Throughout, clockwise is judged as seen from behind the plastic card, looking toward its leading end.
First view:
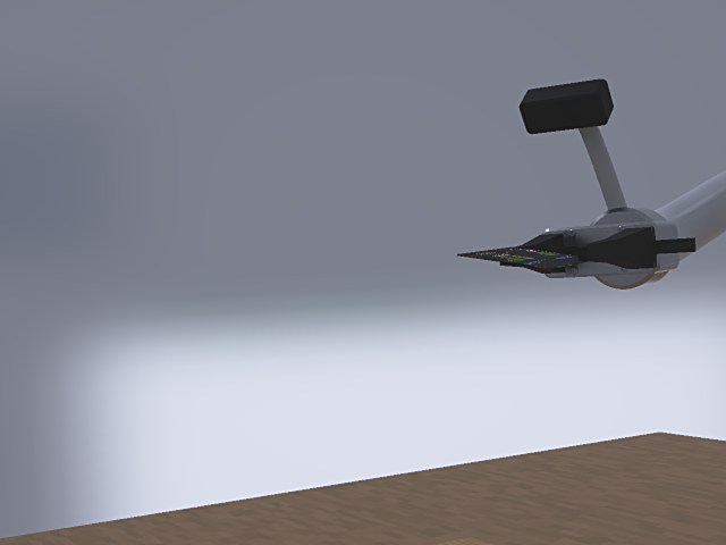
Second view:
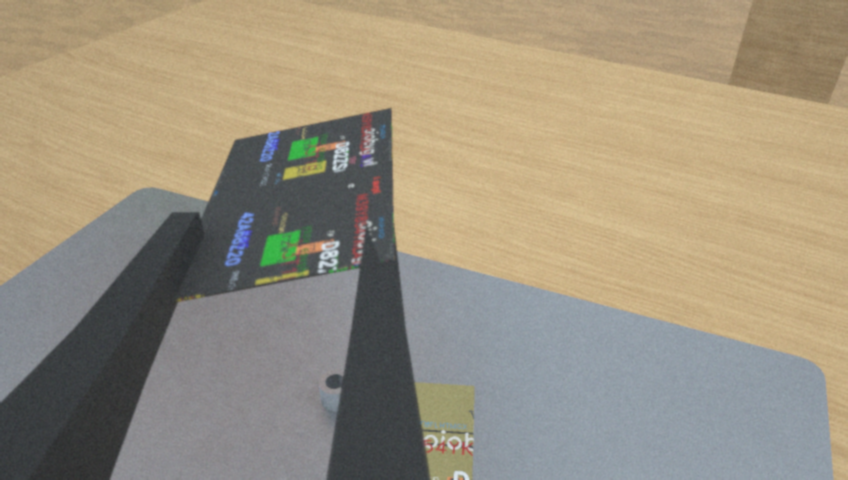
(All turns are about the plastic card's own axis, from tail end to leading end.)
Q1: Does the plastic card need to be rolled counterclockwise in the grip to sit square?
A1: No
